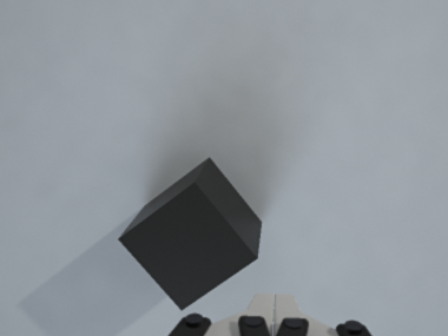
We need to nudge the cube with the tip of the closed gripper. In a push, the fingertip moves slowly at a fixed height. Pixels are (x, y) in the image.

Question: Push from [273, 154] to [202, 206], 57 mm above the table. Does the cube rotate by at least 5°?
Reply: Yes.
